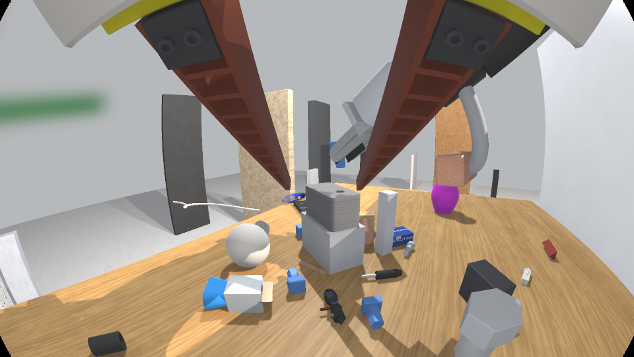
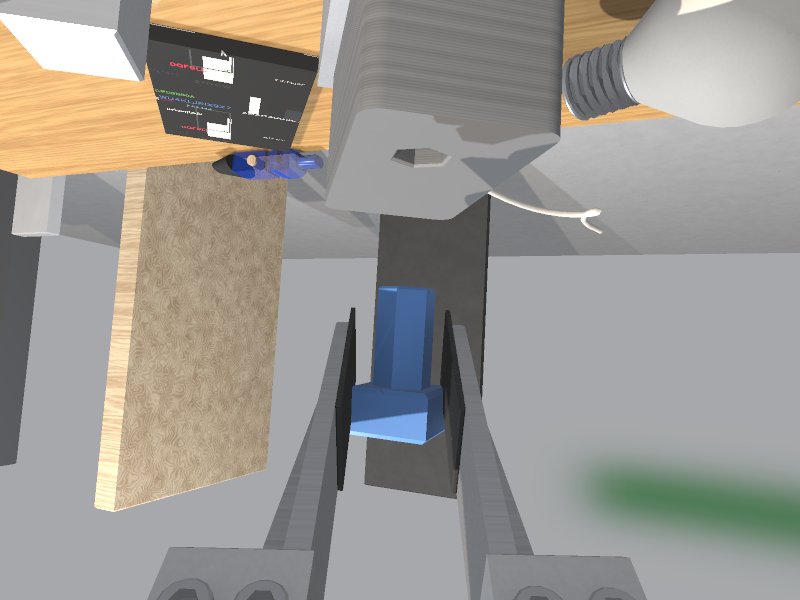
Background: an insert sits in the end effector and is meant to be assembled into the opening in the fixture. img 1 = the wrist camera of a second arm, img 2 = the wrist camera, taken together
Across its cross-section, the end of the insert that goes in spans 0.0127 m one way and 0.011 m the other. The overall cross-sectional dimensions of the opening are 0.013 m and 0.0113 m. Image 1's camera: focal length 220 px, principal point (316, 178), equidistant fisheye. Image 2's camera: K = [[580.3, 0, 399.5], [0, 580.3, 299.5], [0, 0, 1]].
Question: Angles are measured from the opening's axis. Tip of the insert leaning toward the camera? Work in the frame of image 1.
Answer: Yes
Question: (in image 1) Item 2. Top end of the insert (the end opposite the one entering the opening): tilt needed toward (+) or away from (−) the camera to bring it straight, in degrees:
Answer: 3°
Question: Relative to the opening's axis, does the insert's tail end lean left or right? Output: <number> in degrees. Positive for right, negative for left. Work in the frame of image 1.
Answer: -2
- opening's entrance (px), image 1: (339, 191)
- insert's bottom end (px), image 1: (340, 167)
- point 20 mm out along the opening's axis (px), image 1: (339, 175)
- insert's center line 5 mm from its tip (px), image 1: (340, 163)
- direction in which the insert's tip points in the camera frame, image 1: [0.05, 0.99, 0.12]
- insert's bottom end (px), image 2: (407, 287)
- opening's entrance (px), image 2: (420, 158)
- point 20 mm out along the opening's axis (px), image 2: (416, 246)
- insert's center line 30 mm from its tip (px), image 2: (399, 425)
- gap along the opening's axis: 29.4 mm
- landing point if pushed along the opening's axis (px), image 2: (414, 156)
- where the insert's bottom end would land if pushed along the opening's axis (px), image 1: (340, 191)
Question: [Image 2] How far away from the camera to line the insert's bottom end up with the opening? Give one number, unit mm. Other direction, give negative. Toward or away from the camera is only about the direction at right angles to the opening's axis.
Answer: 1.0
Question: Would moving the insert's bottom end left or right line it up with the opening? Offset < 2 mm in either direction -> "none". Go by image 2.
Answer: none
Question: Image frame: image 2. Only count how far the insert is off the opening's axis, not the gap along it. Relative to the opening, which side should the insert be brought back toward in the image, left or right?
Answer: Right
